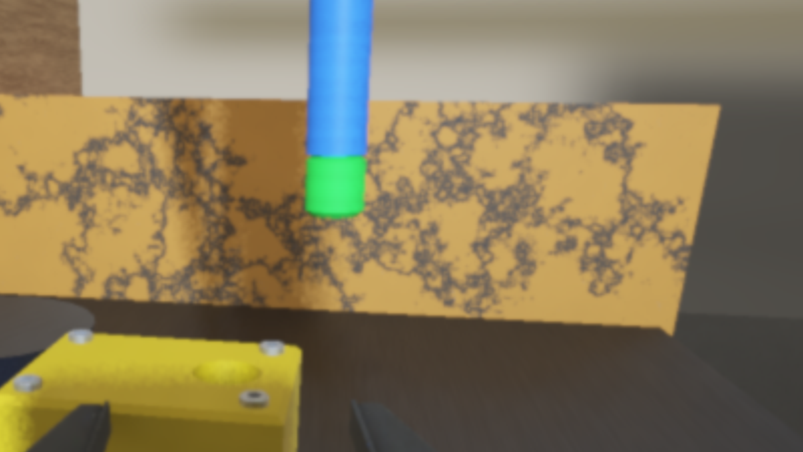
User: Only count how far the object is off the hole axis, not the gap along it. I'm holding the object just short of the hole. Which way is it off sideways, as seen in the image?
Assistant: Right.

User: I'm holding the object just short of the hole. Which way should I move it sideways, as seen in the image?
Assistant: Left.

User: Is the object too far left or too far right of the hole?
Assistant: right

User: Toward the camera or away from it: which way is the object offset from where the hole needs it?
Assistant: Toward

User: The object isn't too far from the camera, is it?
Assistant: No, it isn't.
